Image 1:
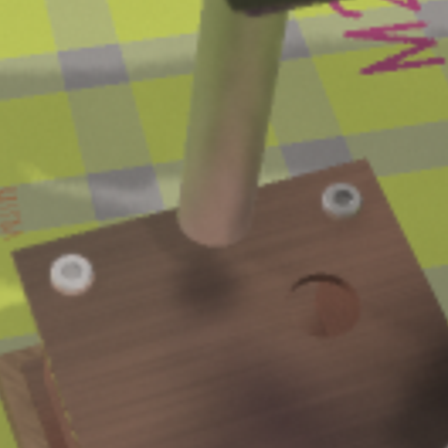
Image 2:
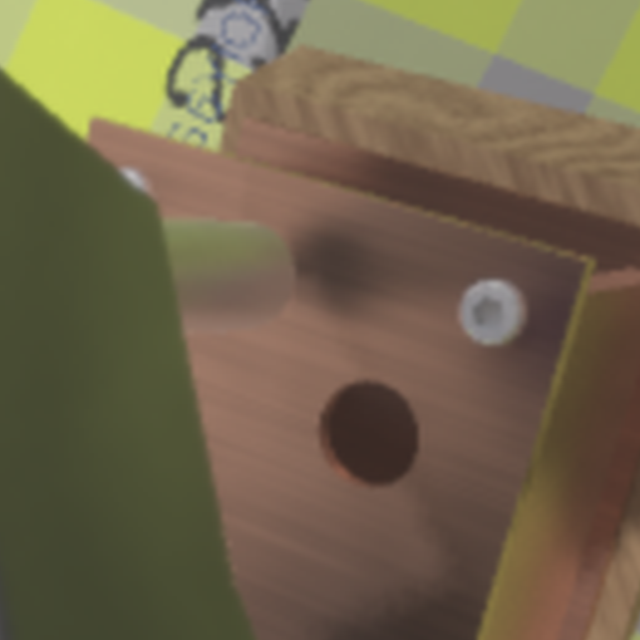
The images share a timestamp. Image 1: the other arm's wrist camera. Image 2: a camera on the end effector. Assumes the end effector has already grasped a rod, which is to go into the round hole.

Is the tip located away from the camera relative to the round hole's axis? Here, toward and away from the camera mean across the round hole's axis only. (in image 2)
Yes
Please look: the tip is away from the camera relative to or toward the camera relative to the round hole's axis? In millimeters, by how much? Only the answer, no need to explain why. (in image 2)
Away, 3.9 mm
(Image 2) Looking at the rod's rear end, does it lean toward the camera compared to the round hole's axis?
Yes
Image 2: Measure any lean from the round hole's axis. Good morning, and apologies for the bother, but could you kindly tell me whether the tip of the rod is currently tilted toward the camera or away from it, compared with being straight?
Away
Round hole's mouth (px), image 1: (323, 305)
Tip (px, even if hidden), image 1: (213, 222)
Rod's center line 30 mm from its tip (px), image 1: (243, 22)
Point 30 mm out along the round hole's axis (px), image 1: (361, 144)
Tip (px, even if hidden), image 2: (249, 275)
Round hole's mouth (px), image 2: (368, 434)
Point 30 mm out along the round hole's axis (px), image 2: (163, 489)
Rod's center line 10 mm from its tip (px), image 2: (191, 276)
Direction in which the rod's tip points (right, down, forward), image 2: [0.57, -0.06, 0.82]
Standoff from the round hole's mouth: 6.5 mm
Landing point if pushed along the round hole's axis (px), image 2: (289, 270)
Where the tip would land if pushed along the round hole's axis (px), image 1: (210, 254)
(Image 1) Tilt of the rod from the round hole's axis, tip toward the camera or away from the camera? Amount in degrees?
Toward, 5.5 deg
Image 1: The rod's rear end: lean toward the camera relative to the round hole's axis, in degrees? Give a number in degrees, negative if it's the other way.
-5.5
